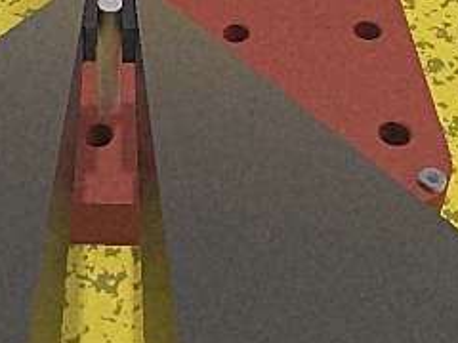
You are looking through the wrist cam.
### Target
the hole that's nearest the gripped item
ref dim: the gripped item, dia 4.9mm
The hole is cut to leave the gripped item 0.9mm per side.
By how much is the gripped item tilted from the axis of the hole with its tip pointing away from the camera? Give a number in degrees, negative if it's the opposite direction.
3

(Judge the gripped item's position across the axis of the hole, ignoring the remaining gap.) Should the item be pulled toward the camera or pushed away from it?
pulled

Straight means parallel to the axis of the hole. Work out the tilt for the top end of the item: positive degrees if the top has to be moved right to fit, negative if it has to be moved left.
-7°

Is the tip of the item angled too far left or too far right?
Too far left

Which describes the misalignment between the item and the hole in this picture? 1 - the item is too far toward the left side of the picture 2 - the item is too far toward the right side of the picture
2
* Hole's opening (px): (98, 133)
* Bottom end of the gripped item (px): (107, 104)
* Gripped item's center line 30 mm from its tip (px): (110, 9)
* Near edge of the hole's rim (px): (100, 145)
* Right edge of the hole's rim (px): (112, 131)
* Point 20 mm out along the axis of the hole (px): (87, 73)
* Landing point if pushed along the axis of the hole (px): (111, 124)
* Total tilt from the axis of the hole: 7°
